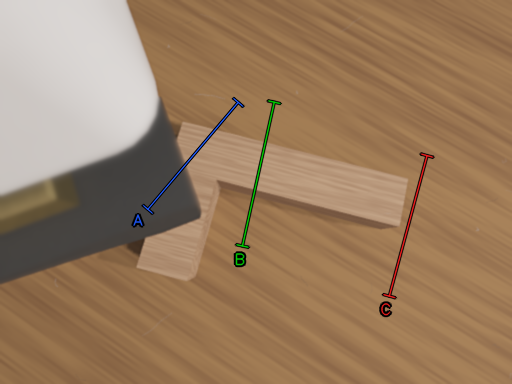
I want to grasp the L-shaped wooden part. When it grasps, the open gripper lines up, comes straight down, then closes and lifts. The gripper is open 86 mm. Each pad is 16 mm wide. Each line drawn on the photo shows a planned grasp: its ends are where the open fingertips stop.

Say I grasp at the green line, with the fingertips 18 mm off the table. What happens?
It's held firmly, and lifts cleanly.
